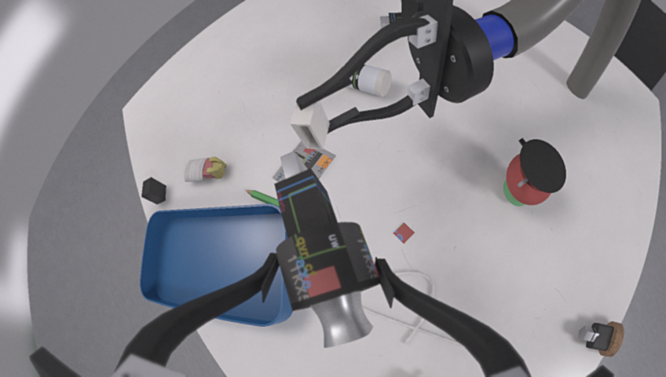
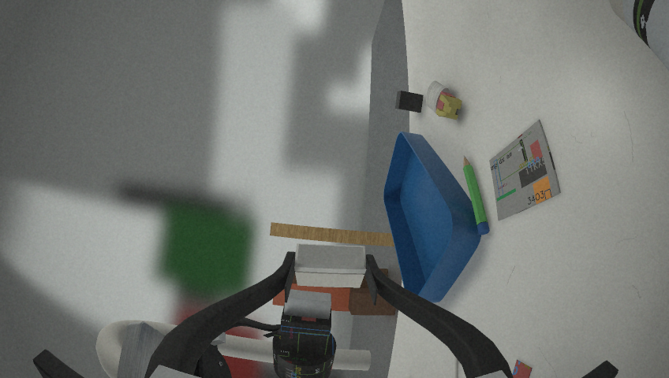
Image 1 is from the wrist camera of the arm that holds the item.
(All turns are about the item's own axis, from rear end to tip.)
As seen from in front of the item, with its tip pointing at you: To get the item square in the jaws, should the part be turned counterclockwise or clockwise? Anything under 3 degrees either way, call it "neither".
Counterclockwise
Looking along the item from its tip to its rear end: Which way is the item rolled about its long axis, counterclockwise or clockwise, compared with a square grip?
Clockwise
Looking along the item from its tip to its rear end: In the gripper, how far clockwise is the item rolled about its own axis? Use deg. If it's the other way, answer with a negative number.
+18
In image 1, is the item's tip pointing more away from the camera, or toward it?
Away
